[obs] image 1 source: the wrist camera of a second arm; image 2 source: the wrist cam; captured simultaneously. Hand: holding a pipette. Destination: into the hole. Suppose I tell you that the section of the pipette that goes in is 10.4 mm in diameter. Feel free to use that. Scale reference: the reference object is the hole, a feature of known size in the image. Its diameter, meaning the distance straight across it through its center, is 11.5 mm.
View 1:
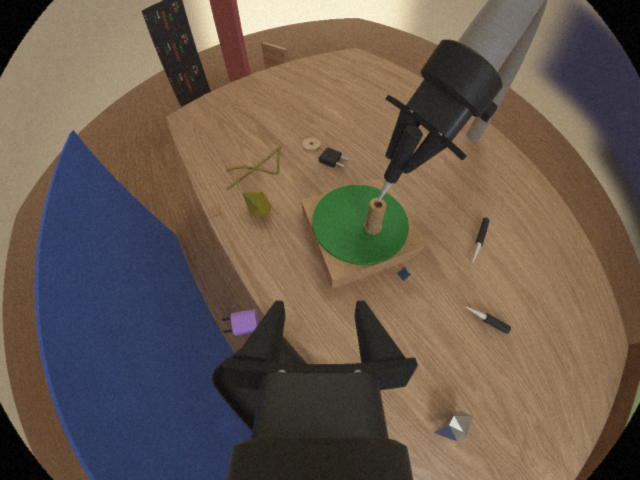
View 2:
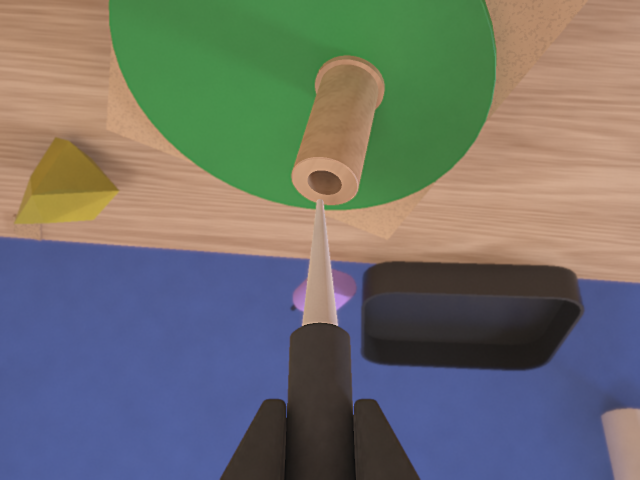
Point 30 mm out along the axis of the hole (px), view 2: (305, 255)
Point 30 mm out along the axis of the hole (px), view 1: (382, 188)
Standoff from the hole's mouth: 0.69 cm
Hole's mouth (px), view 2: (324, 182)
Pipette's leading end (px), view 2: (319, 201)
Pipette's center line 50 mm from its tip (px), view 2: (319, 341)
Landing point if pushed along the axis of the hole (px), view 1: (377, 204)
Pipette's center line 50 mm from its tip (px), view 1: (391, 177)
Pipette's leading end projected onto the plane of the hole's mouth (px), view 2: (324, 185)

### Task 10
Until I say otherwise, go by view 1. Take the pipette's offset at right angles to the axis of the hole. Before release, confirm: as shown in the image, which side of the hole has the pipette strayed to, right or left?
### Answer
Left

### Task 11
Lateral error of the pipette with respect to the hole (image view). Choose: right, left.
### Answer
Left

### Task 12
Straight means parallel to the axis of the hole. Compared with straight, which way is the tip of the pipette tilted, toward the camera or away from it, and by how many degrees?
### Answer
Away from the camera, 6°

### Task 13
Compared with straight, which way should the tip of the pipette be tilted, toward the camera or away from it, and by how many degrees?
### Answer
Toward the camera, 6°
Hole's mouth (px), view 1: (378, 204)

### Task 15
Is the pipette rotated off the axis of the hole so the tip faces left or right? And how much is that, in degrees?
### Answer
Left, 9 deg
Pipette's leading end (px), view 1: (378, 201)
